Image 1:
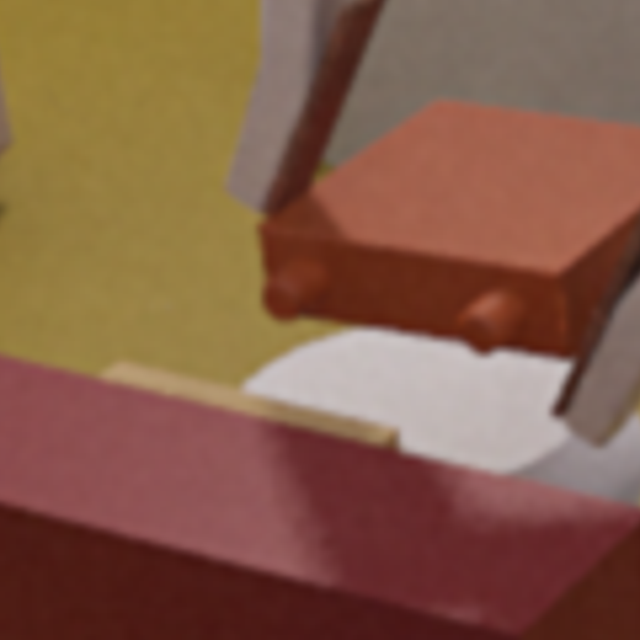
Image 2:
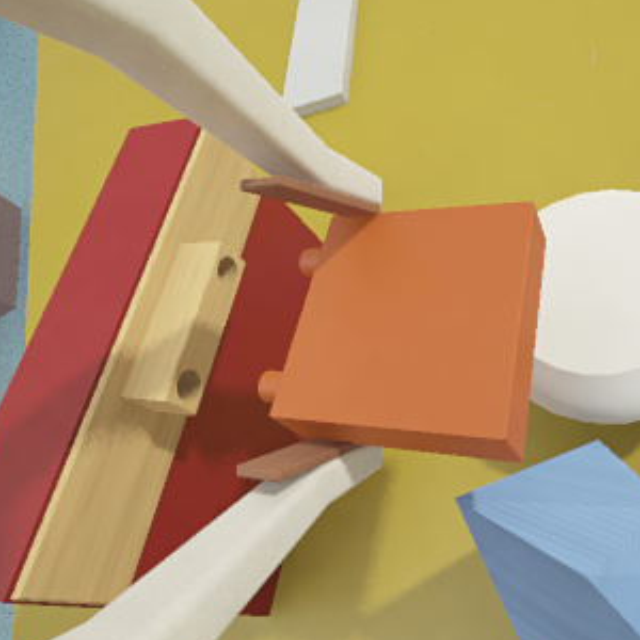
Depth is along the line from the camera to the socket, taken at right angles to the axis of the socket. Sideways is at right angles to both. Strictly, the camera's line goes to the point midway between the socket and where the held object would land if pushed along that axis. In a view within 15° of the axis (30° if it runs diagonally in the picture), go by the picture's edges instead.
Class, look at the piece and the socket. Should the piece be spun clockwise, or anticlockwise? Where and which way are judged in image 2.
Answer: anticlockwise
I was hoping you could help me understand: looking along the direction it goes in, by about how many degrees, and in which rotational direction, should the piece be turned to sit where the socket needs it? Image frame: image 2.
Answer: 3.3° counterclockwise
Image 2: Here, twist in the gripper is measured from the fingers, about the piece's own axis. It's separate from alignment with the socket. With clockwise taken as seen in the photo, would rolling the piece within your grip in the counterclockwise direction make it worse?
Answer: No
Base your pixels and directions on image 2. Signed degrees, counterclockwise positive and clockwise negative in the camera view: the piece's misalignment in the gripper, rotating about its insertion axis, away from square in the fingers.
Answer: -28.8°
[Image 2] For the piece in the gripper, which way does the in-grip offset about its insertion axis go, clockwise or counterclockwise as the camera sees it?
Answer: clockwise
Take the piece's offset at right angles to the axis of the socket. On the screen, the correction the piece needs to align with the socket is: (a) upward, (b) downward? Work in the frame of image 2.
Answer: (b) downward
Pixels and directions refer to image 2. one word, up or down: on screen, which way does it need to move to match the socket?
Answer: down
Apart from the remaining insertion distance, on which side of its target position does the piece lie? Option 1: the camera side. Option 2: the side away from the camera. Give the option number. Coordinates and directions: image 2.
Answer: 1
